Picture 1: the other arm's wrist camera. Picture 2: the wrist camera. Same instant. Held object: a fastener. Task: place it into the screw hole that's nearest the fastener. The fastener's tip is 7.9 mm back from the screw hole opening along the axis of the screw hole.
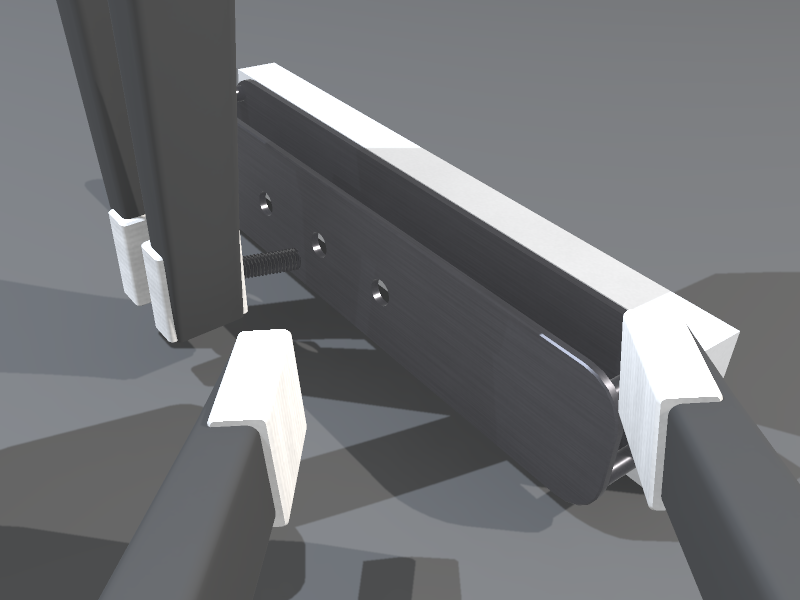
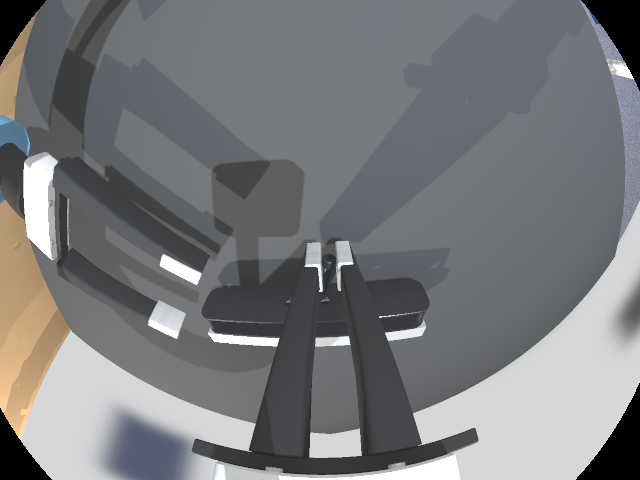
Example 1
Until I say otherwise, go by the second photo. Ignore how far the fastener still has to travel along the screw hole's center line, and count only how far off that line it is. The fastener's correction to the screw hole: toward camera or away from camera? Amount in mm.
Toward camera, 0.9 mm.
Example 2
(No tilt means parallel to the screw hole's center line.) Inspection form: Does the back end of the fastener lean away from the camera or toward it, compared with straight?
The back end leans 3° toward the camera.
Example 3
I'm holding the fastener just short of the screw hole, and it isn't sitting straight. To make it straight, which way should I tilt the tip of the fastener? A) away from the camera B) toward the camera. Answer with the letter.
B
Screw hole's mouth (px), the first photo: (318, 244)
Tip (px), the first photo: (296, 258)
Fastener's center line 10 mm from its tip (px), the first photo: (260, 264)
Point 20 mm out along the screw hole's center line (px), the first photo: (253, 266)
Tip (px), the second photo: (322, 292)
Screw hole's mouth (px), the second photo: (325, 300)
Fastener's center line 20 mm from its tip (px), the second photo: (326, 273)
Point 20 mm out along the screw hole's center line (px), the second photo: (324, 281)
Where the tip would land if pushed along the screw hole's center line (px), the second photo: (323, 299)
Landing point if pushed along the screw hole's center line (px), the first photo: (322, 250)
